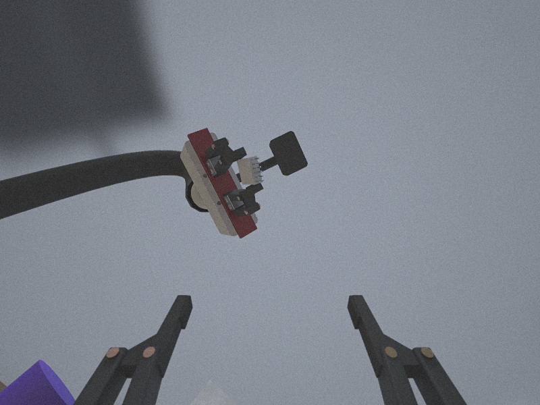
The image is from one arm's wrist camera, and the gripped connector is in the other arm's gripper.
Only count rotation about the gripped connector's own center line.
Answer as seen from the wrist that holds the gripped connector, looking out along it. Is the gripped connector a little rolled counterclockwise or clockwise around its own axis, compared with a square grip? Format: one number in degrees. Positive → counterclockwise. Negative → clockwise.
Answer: 10
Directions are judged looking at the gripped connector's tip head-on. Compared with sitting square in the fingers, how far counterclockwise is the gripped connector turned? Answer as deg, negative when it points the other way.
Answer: -10
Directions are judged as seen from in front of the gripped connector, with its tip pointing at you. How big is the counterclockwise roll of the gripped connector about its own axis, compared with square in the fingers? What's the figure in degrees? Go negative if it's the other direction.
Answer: -10
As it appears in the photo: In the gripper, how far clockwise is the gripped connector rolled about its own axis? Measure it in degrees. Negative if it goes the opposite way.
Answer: 10
